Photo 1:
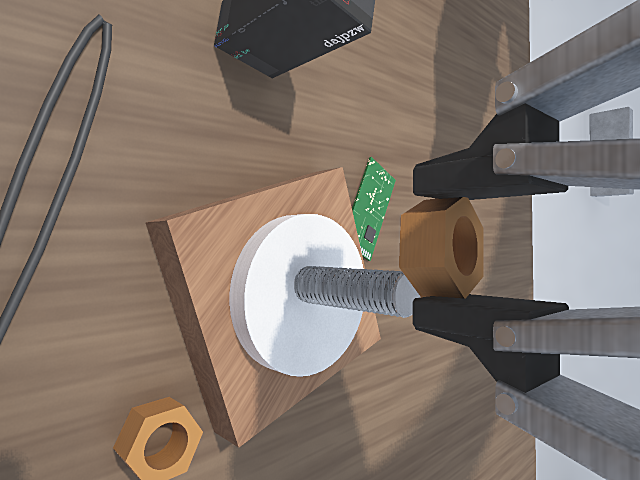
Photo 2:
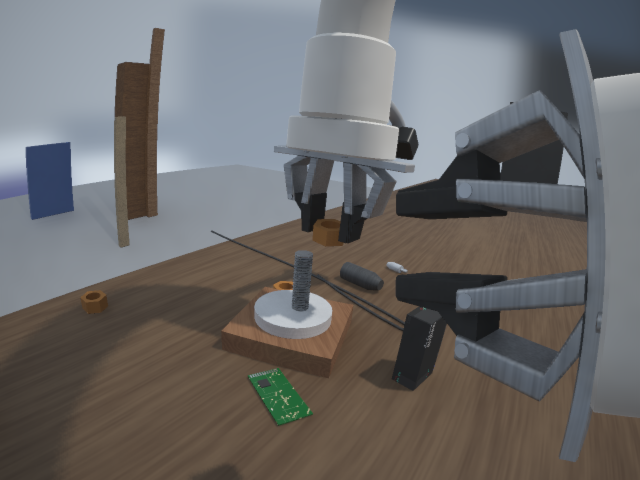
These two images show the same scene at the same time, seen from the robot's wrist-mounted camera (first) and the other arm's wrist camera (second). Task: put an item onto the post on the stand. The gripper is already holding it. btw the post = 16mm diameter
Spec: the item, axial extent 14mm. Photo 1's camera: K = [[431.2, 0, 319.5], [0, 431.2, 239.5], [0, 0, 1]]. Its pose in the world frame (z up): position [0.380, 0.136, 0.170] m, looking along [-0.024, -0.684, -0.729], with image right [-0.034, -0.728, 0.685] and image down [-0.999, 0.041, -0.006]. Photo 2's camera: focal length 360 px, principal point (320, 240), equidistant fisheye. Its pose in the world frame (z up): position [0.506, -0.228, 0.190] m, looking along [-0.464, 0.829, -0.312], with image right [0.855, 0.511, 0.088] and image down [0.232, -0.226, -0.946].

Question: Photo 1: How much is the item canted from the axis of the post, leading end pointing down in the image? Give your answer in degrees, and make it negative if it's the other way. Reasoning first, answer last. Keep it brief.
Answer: Leading end at (421, 247)
10 mm back along its center line: (453, 246)
If it were straight, that would be at (452, 248)
The difference has a component of 2.0 px up in the image
At about 3.52 px/mm, that's 2.0 / 3.52 = 0.6 mm
Its tail end leans asin(0.6 / 10) = 3° that way, so its leading end points down in the image
Final answer: 3
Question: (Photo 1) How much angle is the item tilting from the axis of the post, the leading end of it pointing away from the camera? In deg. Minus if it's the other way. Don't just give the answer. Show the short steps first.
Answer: If it were straight, the item would be seen about 56° from end-on
It's seen about 62° from end-on
Its tail end leans 62 - 56 = 6° farther from the camera, so its leading end points closer to the camera
Final answer: -6
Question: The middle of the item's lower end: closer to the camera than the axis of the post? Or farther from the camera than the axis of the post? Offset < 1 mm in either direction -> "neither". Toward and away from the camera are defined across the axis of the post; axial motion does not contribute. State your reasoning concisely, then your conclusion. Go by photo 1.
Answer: Photo 1: leading end at (421, 247), post at (408, 294)
Photo 2: leading end at (329, 239), post at (304, 253)
Let g be the gap along the axis, d the offset away from photo 1's camera, and s the offset downward in photo 1
s ≈ -15.1 mm
In photo 1 it looks 2.8 mm out along the axis: 0.82 g + 0.57 d + 0.03 s = 2.8
In photo 2 it looks 12.8 mm out along the axis: 0.94 g - 0.27 d + 0.22 s = 12.8
Solving: g = 13.3 mm, d = -13.4 mm
Final answer: closer
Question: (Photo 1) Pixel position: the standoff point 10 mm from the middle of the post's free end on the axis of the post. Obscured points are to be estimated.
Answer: (434, 297)
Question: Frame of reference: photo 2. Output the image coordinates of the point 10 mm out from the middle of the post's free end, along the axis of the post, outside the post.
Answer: (304, 242)
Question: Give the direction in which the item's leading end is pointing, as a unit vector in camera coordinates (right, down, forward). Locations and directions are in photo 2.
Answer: [-0.08, 0.91, 0.41]
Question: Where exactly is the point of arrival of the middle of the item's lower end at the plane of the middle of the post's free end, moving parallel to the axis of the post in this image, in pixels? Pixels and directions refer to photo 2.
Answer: (327, 254)
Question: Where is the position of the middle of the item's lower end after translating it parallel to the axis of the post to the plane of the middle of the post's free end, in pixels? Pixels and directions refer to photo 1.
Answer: (386, 247)
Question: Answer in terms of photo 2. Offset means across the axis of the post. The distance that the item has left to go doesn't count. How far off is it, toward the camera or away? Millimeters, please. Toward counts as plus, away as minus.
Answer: -1.6 mm
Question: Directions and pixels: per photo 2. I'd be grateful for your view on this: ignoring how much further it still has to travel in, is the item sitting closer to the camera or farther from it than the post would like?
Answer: farther
